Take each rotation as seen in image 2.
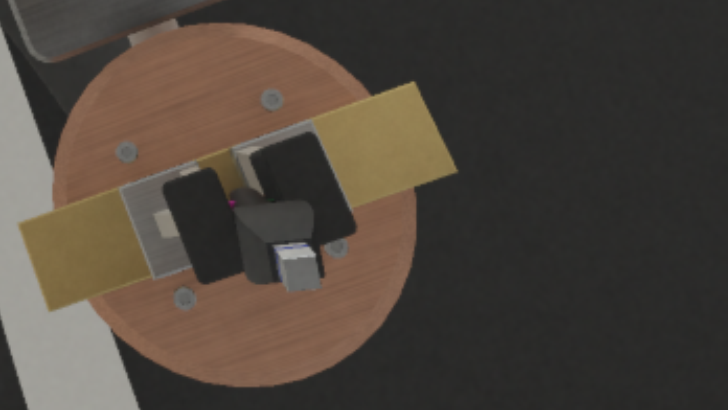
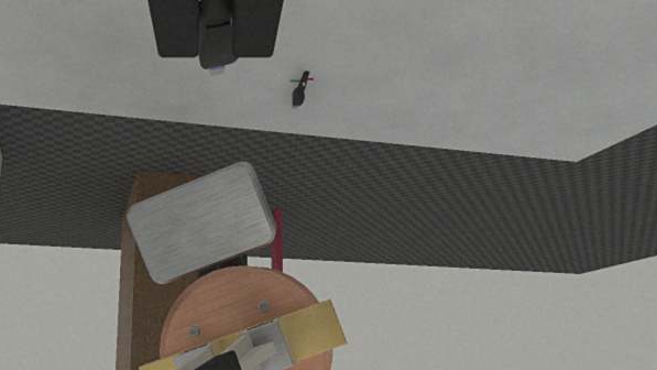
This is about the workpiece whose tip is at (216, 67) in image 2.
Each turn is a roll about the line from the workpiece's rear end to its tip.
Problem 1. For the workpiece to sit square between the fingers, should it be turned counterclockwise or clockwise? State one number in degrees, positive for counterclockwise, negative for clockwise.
-12
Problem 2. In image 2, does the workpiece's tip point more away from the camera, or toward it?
away
